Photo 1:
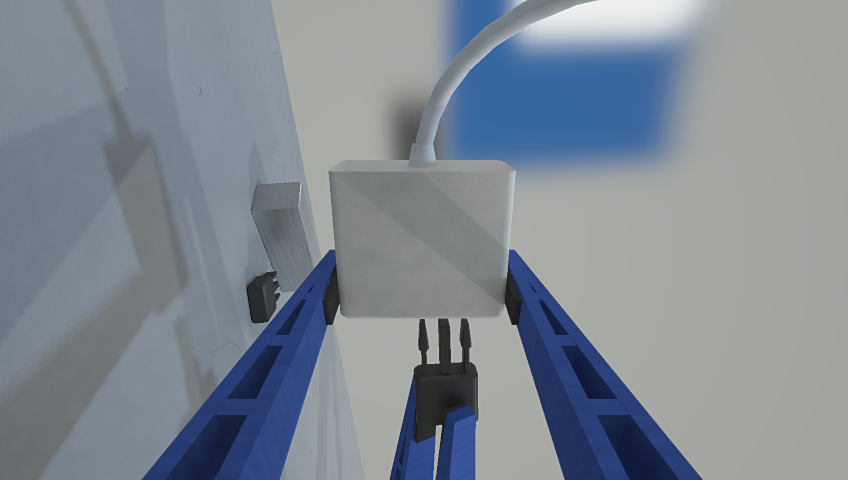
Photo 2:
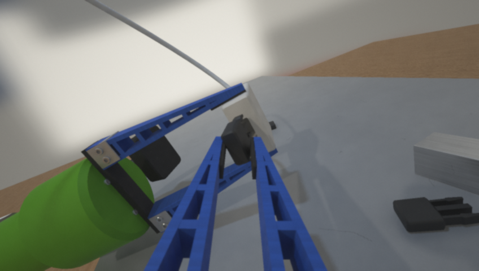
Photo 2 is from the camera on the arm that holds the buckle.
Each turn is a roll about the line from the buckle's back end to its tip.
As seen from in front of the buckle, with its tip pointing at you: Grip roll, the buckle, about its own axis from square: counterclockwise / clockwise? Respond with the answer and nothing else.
Clockwise
